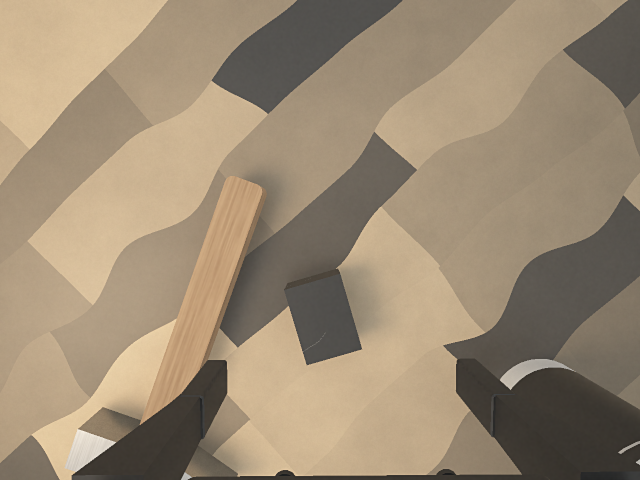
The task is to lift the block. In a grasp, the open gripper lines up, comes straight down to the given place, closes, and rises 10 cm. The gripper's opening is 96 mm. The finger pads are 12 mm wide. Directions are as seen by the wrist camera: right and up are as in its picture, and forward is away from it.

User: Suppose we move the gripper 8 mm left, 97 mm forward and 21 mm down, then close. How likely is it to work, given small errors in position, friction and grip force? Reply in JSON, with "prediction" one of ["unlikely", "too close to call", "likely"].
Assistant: {"prediction": "unlikely"}

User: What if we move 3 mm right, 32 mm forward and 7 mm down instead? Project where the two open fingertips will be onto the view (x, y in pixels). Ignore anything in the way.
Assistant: (248, 368) and (437, 367)

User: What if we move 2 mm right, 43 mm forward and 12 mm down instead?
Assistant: (252, 369) and (430, 368)

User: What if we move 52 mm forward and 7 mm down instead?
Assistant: (250, 354) and (421, 354)

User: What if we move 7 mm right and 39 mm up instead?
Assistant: (244, 284) and (472, 283)

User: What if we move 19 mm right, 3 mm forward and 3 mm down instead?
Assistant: (273, 380) and (497, 379)

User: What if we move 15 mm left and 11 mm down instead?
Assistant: (191, 402) and (419, 401)

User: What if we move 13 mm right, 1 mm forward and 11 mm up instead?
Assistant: (258, 350) and (485, 349)

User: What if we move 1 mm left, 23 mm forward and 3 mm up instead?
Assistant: (238, 352) and (436, 351)
